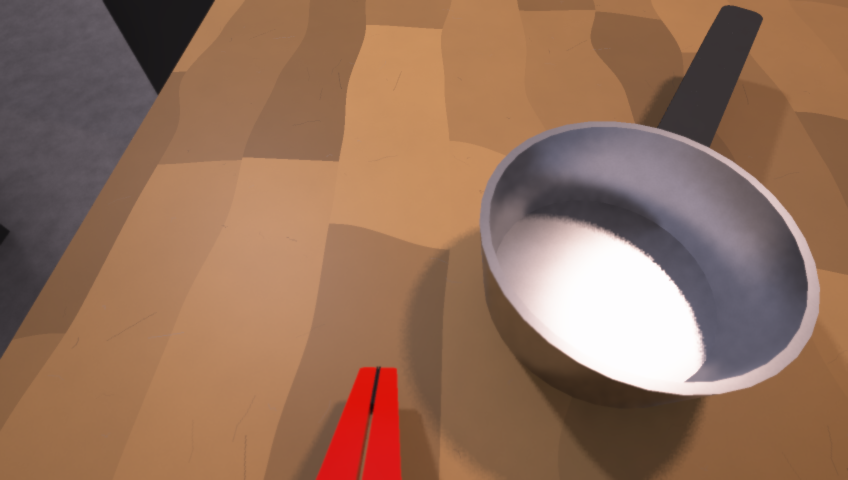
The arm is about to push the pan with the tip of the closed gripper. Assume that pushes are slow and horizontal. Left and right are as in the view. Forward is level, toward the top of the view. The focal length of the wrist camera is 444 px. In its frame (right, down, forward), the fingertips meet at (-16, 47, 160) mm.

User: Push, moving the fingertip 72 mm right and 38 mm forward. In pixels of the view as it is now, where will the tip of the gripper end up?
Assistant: (560, 278)

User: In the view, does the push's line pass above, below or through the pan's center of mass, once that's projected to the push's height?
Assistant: Through it

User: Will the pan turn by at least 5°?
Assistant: No

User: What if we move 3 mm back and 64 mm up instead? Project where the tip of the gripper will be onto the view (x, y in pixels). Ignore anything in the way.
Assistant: (357, 298)

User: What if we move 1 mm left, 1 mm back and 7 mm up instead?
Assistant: (375, 366)
